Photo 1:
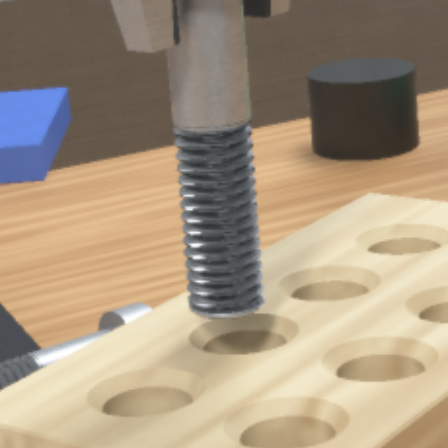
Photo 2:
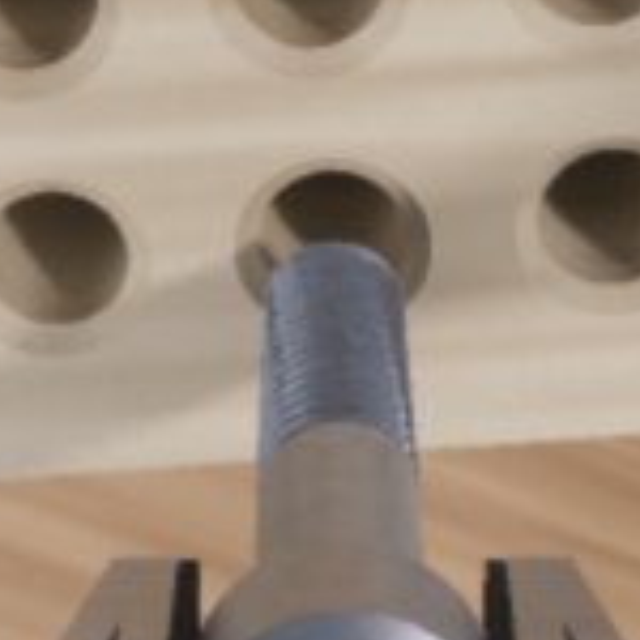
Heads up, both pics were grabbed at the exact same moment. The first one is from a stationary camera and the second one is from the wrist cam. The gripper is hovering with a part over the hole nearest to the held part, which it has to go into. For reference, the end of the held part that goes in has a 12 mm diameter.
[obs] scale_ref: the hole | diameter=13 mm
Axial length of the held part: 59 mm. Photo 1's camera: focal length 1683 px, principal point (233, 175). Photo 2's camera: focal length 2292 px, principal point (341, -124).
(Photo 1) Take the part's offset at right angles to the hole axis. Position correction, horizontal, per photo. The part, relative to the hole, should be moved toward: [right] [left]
Right
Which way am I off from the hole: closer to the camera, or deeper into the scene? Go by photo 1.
Deeper into the scene.
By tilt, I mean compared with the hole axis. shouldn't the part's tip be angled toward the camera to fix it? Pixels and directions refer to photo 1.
yes
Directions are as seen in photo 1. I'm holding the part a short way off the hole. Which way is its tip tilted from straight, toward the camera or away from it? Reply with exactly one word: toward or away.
away
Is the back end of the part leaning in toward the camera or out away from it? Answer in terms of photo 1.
toward
